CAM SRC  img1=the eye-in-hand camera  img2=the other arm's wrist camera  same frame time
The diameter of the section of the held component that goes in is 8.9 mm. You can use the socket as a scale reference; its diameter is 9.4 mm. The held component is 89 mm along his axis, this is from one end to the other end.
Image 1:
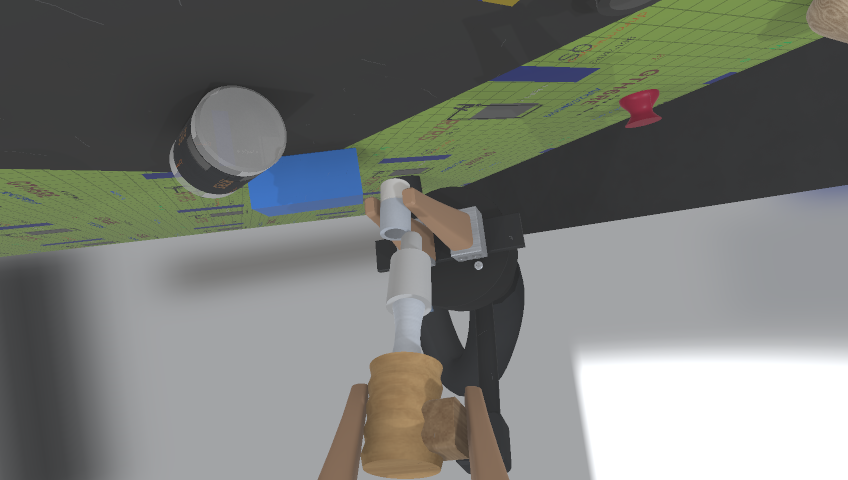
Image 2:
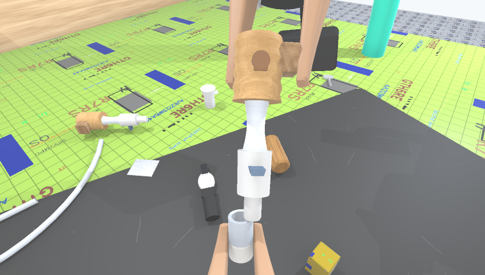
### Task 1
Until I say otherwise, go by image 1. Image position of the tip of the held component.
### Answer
(411, 237)
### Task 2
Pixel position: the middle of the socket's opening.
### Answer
(395, 233)
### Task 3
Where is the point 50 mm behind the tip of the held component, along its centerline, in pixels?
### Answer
(407, 345)
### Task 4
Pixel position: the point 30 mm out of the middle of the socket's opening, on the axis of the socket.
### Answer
(396, 302)
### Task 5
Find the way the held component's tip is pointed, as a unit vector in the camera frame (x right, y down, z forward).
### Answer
[0.01, -0.76, 0.65]
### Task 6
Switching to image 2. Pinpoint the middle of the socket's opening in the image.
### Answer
(240, 216)
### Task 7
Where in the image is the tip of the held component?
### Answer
(252, 218)
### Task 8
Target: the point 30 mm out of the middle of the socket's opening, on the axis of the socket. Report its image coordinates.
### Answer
(240, 161)
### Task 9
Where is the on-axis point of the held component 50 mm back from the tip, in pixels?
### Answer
(256, 118)
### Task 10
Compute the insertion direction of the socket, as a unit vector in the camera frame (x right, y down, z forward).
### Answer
[0.00, 0.96, 0.28]
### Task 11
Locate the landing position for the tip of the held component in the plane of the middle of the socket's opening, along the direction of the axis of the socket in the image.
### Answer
(252, 220)
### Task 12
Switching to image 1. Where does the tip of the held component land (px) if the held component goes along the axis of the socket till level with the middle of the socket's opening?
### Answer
(411, 235)
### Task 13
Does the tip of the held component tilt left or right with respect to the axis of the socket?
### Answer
right
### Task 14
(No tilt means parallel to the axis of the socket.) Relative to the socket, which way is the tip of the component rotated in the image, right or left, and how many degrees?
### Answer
Right, 3 degrees
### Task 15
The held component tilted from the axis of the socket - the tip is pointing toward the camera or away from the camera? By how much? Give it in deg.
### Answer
away, 14°
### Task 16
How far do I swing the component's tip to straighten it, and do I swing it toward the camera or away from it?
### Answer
14°, toward the camera
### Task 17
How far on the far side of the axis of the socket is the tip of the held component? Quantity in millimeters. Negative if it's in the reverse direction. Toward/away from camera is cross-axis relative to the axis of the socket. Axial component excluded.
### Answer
1
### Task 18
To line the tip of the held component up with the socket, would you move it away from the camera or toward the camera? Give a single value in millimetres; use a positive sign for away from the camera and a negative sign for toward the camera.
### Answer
-1
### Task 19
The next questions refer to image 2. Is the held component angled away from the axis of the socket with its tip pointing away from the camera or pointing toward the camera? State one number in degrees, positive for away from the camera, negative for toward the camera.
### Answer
-15
